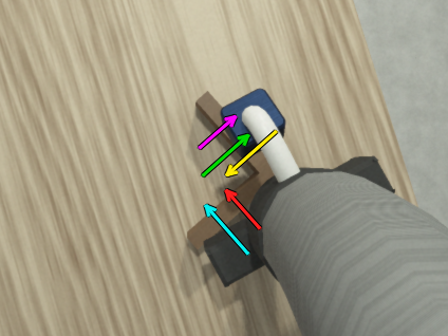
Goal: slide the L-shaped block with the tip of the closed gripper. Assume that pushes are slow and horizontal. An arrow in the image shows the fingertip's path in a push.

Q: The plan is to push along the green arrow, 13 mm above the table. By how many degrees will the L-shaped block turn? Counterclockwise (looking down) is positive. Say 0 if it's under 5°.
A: -13
